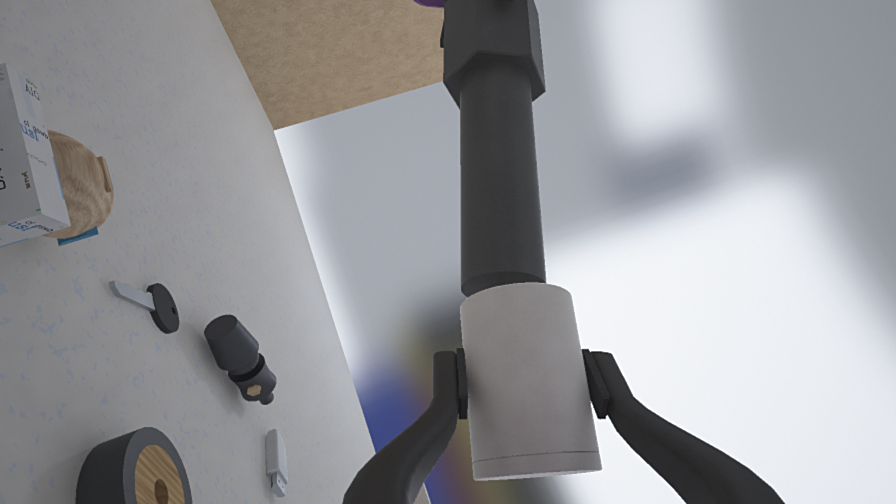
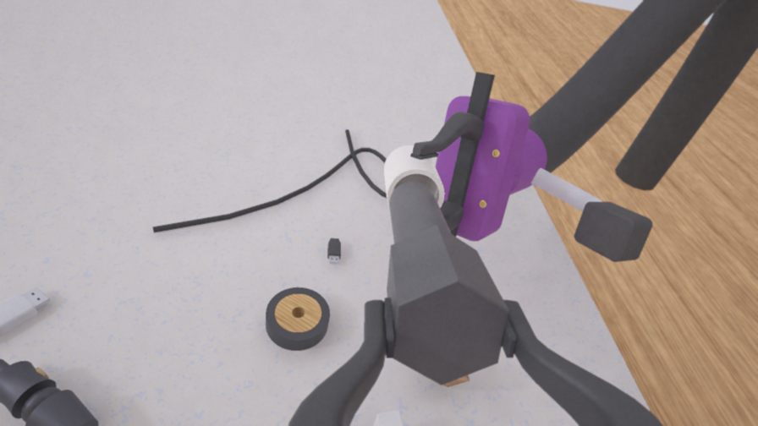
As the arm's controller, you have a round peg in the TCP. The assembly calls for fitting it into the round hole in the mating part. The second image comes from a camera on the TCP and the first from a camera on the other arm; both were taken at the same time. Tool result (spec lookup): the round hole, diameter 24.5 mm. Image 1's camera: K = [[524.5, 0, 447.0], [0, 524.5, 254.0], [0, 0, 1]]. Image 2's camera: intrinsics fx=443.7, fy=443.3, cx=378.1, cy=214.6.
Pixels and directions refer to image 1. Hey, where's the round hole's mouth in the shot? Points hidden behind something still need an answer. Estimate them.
(515, 303)

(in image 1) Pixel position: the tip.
(503, 288)

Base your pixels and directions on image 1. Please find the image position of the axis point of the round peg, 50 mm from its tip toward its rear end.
(497, 142)

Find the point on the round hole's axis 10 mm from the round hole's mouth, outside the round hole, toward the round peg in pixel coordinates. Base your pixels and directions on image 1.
(510, 268)

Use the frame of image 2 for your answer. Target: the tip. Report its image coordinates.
(412, 203)

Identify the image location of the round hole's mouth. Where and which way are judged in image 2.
(415, 196)

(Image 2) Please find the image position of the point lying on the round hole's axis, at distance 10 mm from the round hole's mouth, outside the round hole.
(417, 203)

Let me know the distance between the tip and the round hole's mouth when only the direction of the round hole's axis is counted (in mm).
5.0 mm

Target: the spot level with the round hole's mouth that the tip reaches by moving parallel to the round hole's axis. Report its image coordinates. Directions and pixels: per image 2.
(411, 199)

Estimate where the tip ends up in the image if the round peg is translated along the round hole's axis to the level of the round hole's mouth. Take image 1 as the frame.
(505, 305)

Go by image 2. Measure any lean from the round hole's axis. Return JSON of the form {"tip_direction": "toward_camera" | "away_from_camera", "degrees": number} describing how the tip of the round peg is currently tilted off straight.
{"tip_direction": "away_from_camera", "degrees": 4}

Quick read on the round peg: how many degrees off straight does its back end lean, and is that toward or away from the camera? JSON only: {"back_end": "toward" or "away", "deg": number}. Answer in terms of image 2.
{"back_end": "toward", "deg": 4}

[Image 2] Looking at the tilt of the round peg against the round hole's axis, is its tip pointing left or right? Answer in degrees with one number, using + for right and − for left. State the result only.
-1

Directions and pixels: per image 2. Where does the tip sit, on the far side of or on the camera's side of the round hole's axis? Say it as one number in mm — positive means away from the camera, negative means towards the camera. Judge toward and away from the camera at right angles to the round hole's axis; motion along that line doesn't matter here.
1.5

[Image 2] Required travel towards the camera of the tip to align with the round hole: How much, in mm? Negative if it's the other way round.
1.5

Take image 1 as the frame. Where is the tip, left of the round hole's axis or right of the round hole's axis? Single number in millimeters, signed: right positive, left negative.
-2.7

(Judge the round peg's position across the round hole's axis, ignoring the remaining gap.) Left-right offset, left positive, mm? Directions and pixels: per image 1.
2.7 mm
